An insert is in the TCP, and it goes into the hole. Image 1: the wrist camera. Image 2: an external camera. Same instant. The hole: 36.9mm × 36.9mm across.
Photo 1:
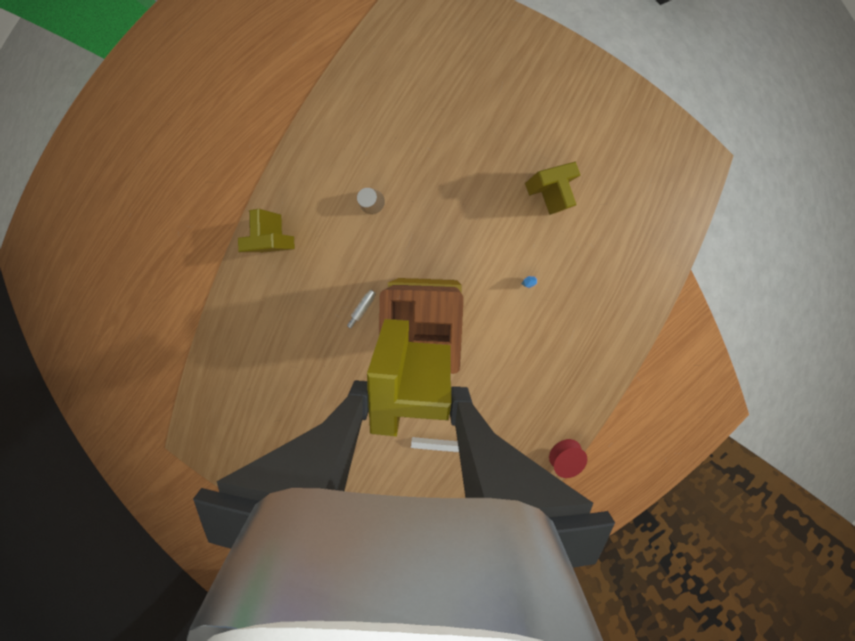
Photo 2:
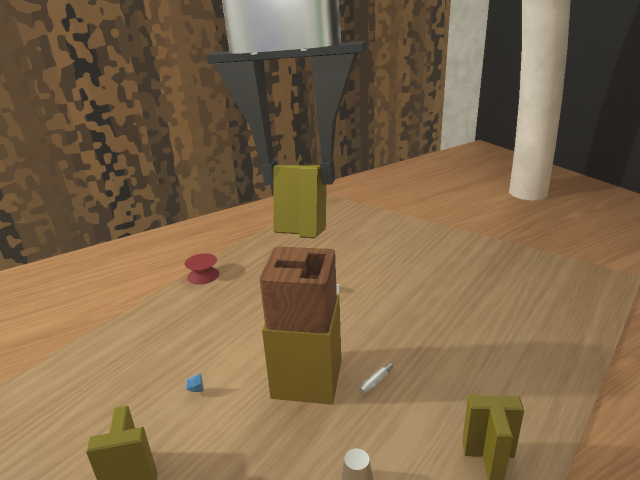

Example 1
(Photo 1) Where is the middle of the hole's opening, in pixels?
[420, 332]

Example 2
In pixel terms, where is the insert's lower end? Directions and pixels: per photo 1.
[417, 349]

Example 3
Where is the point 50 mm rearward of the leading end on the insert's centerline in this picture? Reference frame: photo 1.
[408, 409]

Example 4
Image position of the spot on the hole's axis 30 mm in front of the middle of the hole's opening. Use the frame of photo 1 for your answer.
[417, 343]

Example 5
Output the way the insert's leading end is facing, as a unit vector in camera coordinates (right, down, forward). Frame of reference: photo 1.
[0.05, -0.44, 0.90]

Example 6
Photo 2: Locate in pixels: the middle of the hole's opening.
[298, 264]

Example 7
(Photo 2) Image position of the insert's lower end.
[298, 233]

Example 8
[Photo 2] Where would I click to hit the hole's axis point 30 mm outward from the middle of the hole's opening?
[296, 230]

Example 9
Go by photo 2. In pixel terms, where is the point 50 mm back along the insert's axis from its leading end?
[298, 167]

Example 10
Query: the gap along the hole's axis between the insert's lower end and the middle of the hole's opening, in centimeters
2.49 cm

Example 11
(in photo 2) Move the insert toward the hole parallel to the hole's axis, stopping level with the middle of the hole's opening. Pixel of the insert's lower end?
[300, 261]

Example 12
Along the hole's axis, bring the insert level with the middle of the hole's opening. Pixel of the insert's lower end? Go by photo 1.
[419, 339]

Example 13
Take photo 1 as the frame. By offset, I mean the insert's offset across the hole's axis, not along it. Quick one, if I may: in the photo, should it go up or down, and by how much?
Up, 4.6 mm

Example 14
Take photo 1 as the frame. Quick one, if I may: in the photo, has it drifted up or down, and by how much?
Down, 4.6 mm

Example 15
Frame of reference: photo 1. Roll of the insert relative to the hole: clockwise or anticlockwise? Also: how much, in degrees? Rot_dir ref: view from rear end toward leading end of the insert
Clockwise, 2.0°

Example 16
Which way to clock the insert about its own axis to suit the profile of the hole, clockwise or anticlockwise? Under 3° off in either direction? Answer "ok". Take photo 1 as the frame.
ok

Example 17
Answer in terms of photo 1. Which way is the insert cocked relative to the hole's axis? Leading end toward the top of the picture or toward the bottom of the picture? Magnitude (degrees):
Up, 18.1°

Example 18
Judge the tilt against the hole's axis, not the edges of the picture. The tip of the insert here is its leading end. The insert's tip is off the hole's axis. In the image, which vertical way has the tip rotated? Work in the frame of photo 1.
Up
